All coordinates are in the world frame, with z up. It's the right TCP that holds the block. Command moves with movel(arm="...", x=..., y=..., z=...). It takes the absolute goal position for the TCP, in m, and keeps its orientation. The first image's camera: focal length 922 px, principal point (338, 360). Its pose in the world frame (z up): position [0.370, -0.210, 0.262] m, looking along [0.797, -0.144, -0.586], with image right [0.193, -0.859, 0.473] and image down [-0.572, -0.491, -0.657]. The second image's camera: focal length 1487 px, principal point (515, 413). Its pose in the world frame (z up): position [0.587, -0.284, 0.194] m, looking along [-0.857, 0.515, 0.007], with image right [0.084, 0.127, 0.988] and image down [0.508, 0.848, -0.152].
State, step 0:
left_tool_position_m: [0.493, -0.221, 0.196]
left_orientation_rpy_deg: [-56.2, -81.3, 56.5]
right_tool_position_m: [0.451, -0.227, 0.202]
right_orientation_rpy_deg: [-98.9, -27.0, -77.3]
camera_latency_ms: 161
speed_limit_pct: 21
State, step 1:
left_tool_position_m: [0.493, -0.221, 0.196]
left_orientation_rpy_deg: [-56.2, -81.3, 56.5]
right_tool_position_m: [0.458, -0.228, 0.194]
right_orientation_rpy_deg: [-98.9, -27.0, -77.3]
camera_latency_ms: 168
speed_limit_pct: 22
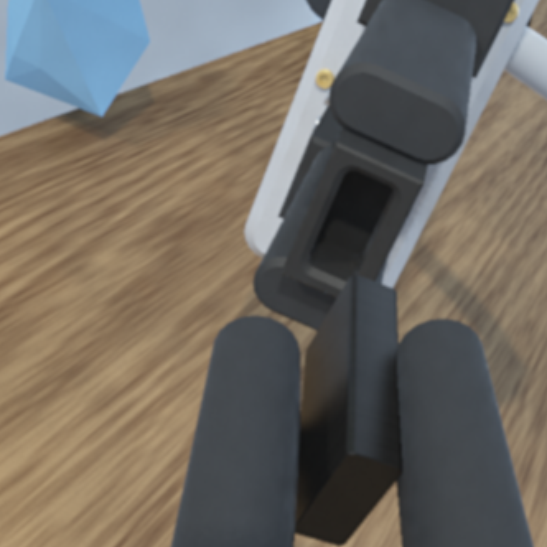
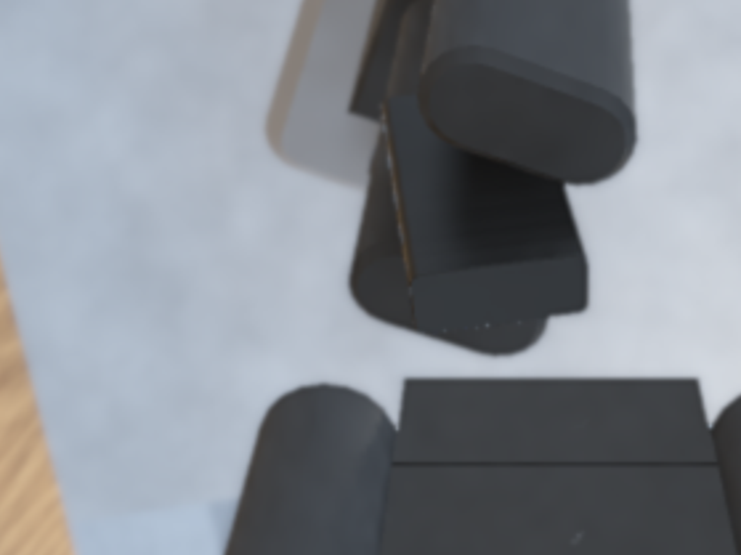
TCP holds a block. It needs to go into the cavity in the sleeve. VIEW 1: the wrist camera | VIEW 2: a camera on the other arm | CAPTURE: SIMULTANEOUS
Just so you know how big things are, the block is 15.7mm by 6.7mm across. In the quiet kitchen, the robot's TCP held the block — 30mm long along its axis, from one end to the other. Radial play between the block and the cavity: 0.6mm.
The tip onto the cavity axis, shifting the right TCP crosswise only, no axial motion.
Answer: movel(arm="right", x=0.458, y=-0.223, z=0.197)
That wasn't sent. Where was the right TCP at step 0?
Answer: [0.451, -0.227, 0.202]
